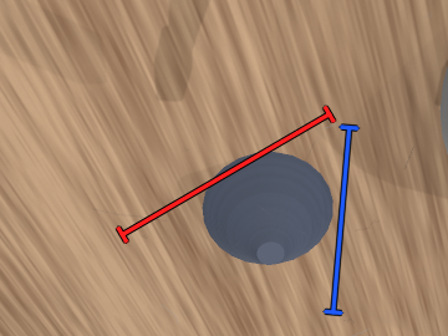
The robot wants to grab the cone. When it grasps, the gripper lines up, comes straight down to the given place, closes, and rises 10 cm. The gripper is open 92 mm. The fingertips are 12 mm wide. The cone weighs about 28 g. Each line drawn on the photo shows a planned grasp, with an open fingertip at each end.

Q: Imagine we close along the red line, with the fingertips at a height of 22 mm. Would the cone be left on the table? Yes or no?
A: Yes
